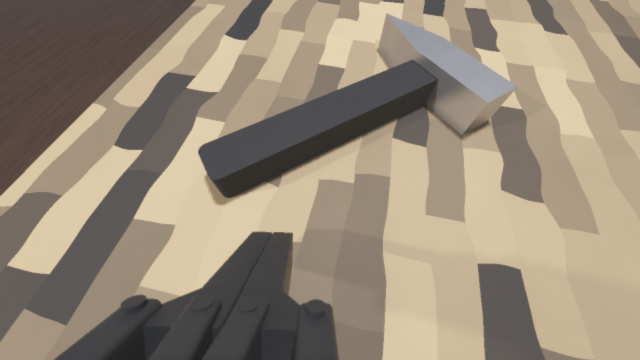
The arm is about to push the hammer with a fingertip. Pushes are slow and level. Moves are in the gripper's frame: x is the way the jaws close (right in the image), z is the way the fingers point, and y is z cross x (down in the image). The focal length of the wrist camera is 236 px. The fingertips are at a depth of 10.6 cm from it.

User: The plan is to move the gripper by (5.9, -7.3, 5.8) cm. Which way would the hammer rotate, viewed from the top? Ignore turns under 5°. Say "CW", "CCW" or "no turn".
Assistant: CW

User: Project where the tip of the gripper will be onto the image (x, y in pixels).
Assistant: (381, 105)
